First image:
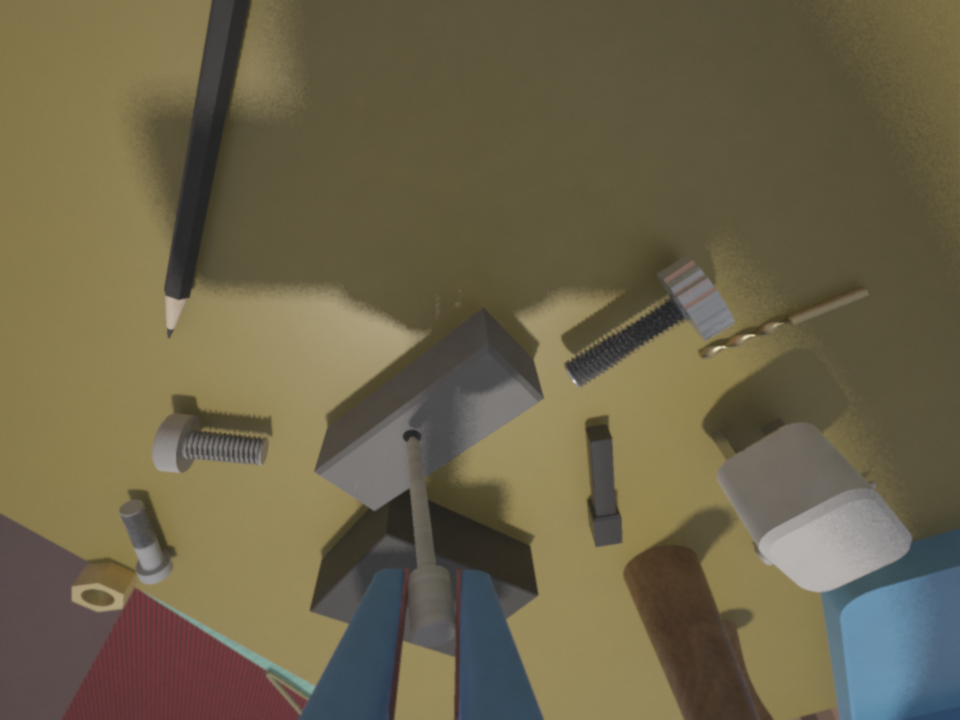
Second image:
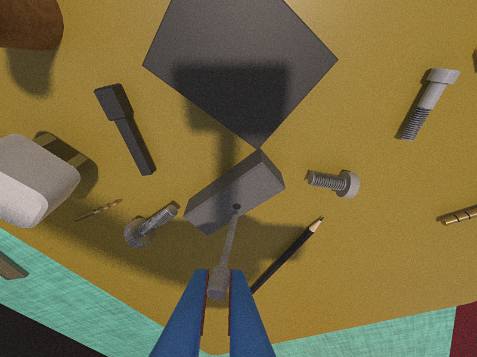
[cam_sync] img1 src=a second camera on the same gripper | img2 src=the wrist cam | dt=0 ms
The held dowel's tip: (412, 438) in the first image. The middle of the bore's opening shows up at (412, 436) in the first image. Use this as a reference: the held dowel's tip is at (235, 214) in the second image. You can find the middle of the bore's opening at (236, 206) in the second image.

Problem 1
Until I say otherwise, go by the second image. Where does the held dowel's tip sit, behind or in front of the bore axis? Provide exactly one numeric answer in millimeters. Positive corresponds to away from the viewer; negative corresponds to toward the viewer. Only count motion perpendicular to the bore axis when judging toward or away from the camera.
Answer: 3.3

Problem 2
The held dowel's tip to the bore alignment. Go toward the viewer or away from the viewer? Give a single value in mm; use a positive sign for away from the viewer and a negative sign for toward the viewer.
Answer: -3.3

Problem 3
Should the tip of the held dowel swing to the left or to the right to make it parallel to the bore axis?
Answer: Left

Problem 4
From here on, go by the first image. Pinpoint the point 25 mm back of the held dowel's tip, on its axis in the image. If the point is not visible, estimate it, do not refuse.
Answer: (420, 507)

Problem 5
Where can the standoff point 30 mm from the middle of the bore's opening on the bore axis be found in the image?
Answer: (405, 516)

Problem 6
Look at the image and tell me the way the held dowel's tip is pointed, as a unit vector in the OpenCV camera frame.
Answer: [-0.19, -0.56, 0.81]

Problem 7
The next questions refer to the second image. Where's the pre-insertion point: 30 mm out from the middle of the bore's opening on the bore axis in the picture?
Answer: (235, 240)

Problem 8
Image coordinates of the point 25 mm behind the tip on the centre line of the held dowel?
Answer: (228, 242)

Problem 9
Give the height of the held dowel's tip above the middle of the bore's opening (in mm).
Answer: 4.5

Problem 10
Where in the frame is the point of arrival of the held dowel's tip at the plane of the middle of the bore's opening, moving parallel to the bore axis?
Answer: (235, 210)

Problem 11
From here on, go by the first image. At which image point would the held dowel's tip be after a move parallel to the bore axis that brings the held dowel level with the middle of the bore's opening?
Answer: (413, 428)
